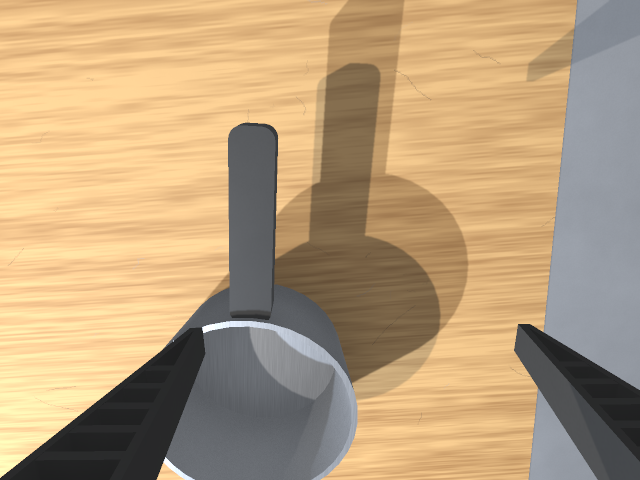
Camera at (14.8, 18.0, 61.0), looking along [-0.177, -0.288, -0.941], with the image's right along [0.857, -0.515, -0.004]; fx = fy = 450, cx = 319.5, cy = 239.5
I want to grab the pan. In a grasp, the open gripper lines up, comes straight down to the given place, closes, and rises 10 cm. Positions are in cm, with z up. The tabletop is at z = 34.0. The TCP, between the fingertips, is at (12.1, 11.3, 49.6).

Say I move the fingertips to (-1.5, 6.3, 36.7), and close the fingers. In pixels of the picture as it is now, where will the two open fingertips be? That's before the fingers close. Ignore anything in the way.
(129, 382) and (269, 380)

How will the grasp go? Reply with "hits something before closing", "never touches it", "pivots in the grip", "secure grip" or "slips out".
secure grip

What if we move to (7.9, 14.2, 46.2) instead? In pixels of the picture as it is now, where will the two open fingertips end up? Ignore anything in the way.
(88, 282) and (339, 279)

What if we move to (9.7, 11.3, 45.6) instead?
(179, 311) and (416, 308)

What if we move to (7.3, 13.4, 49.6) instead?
(32, 360) and (337, 356)

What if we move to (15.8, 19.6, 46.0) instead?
(169, 15) and (473, 9)

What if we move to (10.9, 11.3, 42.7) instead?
(221, 266) and (427, 263)

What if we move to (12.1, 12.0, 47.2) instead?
(209, 286) and (479, 283)

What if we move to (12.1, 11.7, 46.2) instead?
(221, 280) and (473, 277)

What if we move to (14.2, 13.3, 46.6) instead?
(243, 220) and (514, 217)
